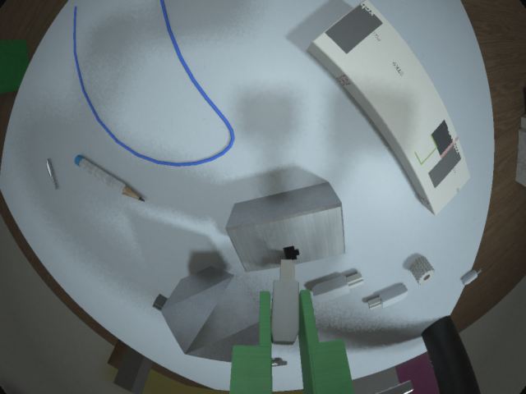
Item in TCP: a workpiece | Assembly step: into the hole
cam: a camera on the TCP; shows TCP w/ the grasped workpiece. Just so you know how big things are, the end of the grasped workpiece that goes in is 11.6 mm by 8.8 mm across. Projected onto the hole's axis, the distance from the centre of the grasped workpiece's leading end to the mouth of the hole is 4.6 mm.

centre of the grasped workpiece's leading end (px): (285, 264)
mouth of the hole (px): (290, 253)
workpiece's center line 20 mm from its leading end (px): (285, 293)
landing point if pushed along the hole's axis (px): (285, 259)
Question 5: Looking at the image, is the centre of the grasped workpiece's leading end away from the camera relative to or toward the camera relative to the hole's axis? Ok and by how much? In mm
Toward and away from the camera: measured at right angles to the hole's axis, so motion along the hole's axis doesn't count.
away, 4.9 mm
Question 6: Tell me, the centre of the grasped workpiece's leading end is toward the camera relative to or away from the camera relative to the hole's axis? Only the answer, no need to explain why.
away
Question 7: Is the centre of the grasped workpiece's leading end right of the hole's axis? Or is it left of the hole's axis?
left
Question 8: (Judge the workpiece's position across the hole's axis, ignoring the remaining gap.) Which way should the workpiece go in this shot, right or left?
It should go right.
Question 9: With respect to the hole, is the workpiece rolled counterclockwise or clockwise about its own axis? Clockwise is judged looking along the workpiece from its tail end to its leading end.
clockwise
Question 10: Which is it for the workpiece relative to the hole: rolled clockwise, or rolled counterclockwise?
clockwise
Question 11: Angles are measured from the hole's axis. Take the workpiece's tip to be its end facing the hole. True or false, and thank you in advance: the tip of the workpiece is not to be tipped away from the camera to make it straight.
False
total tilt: 12°
